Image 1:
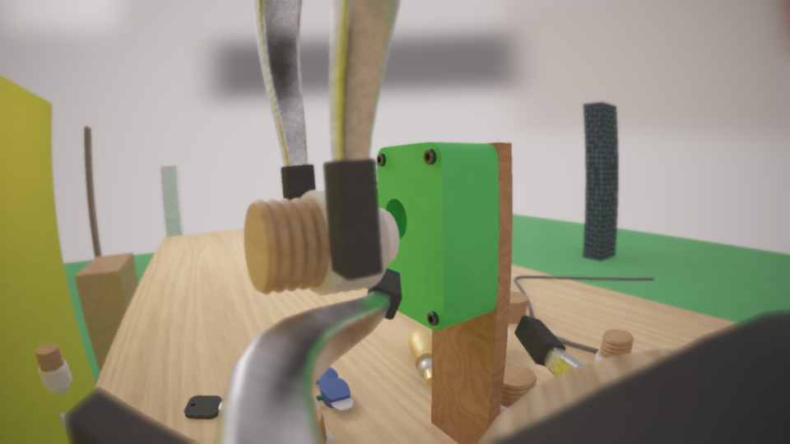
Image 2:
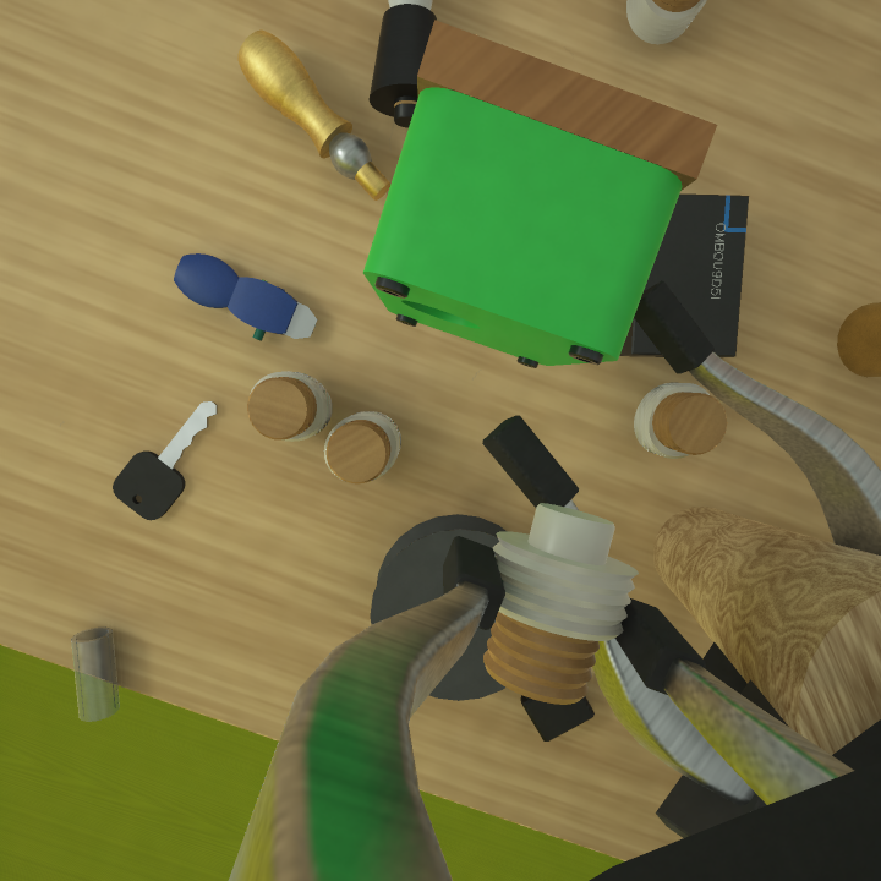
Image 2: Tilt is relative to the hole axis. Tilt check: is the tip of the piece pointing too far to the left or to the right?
left
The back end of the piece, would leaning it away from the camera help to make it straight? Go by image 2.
Yes
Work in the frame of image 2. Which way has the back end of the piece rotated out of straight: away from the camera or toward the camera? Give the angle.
Toward the camera, 3°
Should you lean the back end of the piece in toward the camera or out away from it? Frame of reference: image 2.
away
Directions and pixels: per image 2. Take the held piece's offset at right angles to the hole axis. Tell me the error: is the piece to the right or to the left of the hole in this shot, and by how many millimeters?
To the right, 41 millimeters
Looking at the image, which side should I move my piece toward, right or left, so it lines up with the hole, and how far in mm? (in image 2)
Left, 41 mm
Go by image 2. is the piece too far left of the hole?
no
